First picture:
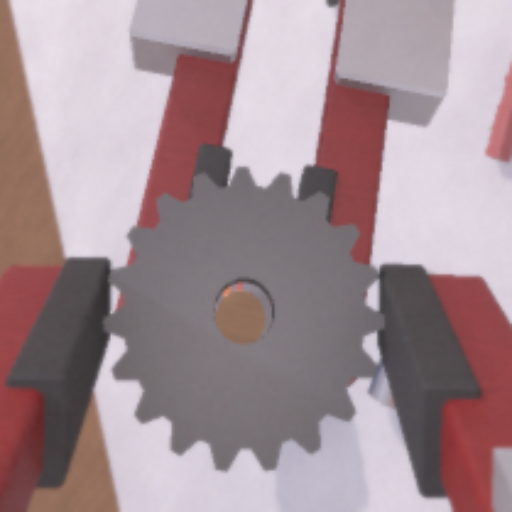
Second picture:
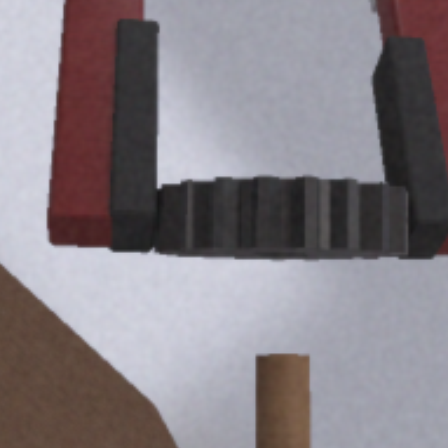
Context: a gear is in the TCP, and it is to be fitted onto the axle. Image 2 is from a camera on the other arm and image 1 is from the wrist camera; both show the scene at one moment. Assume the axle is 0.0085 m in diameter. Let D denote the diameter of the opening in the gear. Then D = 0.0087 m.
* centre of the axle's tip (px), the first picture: (240, 318)
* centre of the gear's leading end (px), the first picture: (243, 313)
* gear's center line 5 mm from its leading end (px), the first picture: (243, 312)
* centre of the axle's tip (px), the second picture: (283, 354)
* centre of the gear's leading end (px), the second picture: (281, 254)
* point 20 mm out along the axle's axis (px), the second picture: (283, 227)
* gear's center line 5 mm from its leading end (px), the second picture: (281, 223)
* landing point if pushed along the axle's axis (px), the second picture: (281, 354)
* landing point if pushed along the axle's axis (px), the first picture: (243, 310)

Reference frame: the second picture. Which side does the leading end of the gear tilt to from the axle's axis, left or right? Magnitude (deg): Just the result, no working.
0.5 deg left

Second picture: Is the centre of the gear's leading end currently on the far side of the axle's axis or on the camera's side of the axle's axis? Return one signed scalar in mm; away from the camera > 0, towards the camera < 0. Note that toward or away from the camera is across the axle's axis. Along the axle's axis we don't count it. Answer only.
-1.3

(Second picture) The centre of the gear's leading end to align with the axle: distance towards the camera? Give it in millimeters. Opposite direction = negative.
-1.3

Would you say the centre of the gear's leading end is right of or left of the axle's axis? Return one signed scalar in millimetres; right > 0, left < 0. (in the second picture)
-0.3

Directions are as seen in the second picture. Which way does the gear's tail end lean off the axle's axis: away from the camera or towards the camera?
towards
